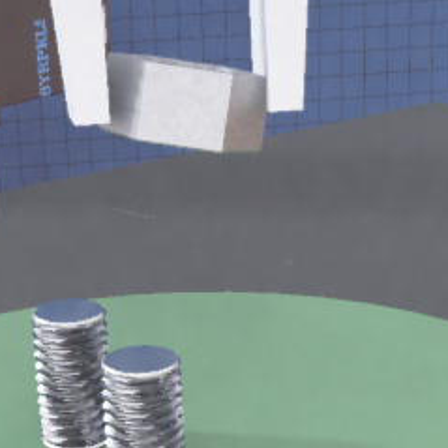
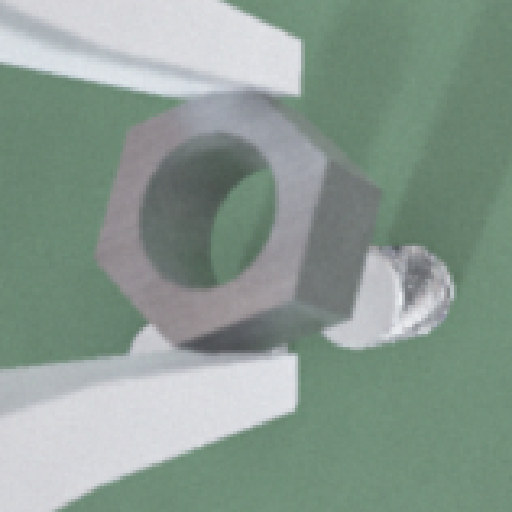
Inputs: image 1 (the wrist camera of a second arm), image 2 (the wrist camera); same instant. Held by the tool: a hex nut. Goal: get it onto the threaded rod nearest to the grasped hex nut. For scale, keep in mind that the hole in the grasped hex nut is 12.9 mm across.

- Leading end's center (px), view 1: (179, 140)
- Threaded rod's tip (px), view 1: (140, 359)
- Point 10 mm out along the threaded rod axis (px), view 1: (137, 294)
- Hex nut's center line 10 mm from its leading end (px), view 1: (189, 66)
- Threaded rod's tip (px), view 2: (352, 297)
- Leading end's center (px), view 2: (273, 237)
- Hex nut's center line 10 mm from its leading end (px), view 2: (208, 210)
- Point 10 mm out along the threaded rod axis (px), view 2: (319, 300)
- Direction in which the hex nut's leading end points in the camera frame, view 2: [0.37, 0.19, 0.91]
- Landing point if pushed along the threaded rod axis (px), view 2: (392, 241)
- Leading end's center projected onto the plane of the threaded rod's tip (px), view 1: (188, 367)
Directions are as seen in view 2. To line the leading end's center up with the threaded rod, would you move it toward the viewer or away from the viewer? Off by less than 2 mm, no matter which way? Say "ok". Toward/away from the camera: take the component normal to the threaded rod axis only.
Away
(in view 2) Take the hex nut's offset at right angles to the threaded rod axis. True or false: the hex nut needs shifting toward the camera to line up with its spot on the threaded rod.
False
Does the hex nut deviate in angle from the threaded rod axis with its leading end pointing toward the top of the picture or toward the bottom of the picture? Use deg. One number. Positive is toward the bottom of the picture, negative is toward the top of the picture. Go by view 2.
12
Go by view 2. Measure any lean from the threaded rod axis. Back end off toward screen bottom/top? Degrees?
Toward screen top, 12°
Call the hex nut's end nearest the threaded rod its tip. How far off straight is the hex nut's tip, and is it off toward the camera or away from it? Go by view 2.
7°, toward the camera
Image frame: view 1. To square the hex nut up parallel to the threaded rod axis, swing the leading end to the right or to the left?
Right
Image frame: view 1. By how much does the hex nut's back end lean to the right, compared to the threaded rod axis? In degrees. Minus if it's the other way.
11
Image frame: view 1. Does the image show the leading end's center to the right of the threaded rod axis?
Yes
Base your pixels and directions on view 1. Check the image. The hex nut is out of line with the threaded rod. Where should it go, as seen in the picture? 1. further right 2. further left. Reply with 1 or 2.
2
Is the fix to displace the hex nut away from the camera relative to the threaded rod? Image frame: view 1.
Yes
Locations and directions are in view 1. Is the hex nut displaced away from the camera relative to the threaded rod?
No
